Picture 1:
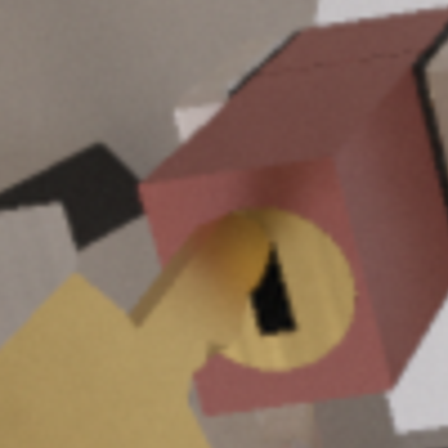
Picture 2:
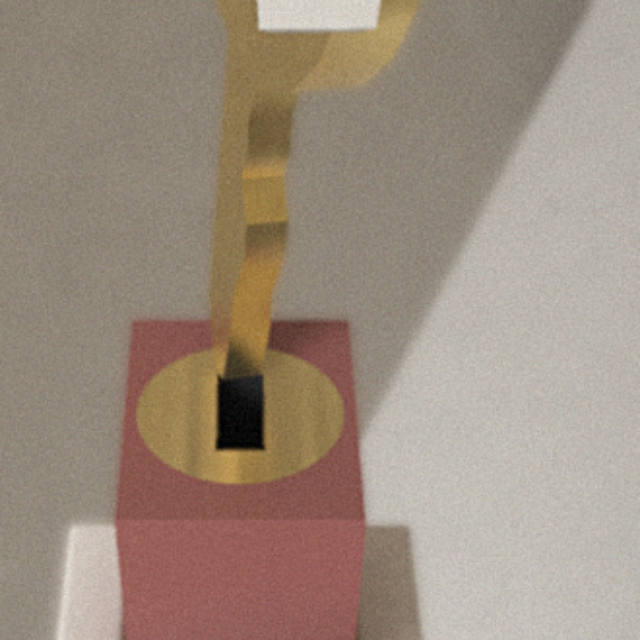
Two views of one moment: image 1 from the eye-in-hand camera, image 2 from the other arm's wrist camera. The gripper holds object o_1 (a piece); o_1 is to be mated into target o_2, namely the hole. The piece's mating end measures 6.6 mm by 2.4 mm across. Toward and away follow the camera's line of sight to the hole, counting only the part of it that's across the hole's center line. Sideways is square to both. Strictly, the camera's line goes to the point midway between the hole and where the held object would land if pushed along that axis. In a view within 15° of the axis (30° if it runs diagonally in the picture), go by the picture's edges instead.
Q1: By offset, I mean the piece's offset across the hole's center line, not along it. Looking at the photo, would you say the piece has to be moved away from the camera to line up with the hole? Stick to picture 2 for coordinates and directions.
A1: No
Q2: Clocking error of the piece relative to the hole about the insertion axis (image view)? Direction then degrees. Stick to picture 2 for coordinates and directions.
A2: CCW 16 deg
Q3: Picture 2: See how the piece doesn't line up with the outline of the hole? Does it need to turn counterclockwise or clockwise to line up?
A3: clockwise
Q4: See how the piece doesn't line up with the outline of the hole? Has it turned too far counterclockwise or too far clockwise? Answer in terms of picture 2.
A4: counterclockwise
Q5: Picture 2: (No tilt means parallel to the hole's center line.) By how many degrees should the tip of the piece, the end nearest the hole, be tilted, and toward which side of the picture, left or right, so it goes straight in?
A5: 5° to the right
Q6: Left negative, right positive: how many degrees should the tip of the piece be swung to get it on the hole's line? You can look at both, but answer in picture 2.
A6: 5°
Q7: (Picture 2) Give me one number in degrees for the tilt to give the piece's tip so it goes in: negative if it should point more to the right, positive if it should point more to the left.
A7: -5°
